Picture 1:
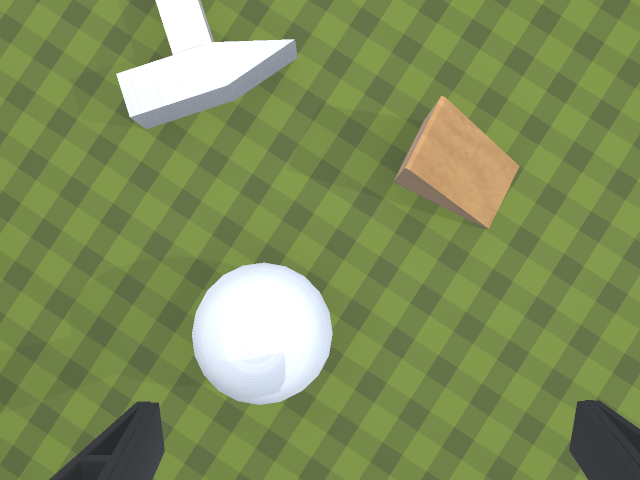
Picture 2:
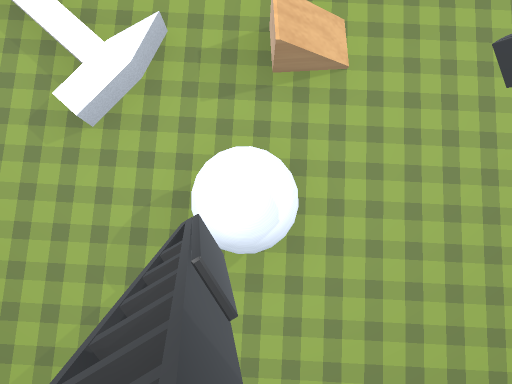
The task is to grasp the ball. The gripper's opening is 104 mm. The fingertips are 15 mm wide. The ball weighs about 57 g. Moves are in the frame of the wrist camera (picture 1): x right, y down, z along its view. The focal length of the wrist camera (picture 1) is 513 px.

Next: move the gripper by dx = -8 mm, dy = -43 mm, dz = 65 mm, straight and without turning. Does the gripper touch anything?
No

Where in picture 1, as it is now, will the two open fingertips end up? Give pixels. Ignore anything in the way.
(194, 251) and (467, 250)

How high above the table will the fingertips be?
45 mm
